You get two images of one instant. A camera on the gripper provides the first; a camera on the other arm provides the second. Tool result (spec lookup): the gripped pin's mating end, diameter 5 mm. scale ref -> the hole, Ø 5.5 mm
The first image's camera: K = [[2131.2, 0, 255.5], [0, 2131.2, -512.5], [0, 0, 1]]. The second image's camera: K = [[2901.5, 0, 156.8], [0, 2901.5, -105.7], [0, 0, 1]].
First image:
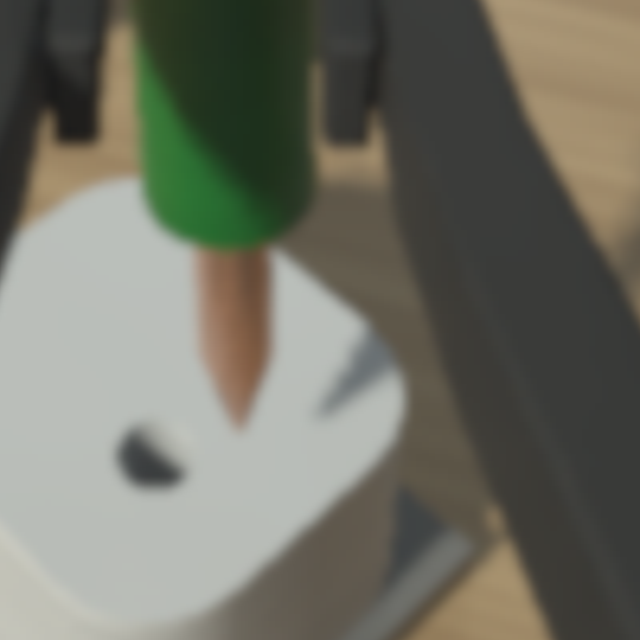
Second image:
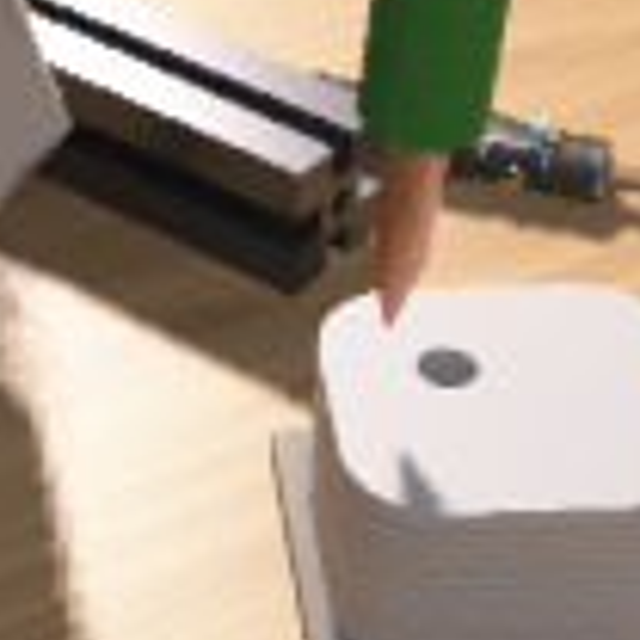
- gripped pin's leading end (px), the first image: (239, 428)
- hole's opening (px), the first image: (156, 454)
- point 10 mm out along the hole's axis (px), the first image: (156, 354)
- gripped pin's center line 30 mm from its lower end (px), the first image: (225, 71)
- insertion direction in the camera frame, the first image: [-0.02, 0.87, 0.49]
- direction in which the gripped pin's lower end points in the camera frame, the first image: [0.02, 0.89, 0.45]
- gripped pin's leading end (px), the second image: (388, 324)
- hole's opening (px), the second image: (447, 367)
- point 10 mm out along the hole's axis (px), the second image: (455, 273)
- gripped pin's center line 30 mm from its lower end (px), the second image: (436, 19)
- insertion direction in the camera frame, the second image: [-0.02, 0.87, 0.50]
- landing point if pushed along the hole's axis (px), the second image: (383, 385)
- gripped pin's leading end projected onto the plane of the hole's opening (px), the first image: (237, 492)
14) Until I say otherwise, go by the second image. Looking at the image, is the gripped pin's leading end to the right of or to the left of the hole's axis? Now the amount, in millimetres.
left, 5.2 mm
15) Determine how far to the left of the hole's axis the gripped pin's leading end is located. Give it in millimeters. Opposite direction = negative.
+5.2
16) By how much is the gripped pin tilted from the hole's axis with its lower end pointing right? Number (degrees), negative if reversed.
-4
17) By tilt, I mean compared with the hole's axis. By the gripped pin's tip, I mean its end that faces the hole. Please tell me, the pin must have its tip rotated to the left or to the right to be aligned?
To the right.
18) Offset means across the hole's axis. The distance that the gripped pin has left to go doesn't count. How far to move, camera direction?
3.2 mm away from the camera.
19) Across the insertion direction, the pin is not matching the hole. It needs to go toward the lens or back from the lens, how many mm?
Back from the lens, 3.2 mm.
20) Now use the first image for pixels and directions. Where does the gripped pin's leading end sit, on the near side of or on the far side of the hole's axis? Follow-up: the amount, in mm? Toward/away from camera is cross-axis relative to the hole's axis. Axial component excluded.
near side, 2.8 mm
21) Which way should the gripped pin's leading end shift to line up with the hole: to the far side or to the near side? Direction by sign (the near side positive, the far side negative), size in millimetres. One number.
-2.8
